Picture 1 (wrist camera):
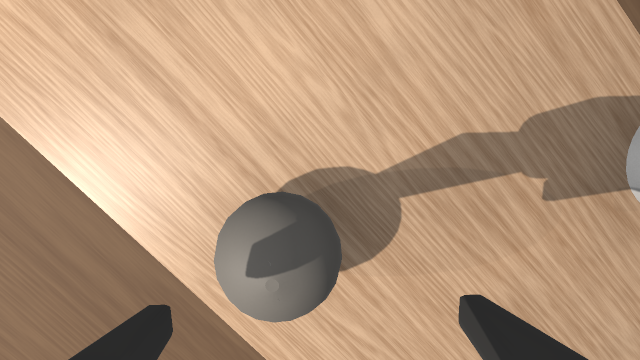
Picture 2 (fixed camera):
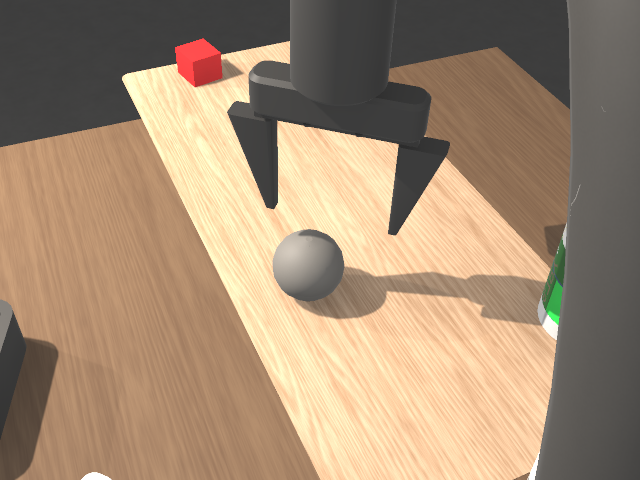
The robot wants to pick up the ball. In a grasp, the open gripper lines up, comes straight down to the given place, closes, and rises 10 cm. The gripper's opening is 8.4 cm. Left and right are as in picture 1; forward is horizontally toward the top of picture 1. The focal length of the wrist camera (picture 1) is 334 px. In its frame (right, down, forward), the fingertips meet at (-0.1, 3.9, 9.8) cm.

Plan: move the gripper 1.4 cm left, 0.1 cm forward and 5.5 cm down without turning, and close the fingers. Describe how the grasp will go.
It's held firmly, and lifts cleanly.
